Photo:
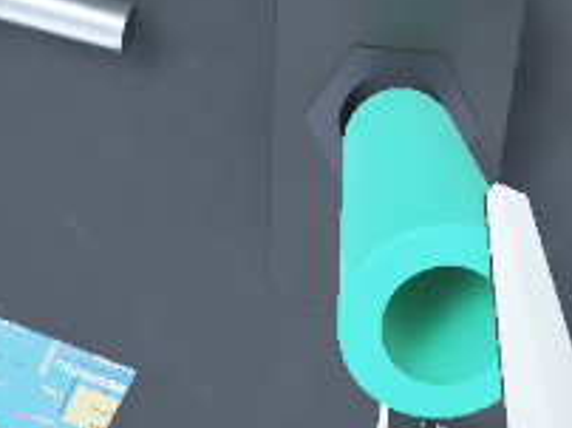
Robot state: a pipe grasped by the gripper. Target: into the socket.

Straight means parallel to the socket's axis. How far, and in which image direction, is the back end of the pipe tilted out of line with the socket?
4° to the right

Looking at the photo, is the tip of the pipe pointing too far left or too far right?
It's pointing too far left.

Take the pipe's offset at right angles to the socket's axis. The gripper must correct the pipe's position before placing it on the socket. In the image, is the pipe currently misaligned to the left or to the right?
To the right

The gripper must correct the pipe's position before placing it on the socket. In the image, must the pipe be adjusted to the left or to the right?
To the left

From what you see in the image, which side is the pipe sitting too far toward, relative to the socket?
The right

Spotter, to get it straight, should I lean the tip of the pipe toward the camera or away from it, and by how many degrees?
Toward the camera, 10°

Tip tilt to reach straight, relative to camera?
10° toward the camera.

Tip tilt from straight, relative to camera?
10° away from the camera.

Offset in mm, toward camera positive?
3.9 mm

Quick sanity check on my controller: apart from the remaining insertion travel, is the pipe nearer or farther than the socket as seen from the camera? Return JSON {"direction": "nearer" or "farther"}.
{"direction": "nearer"}
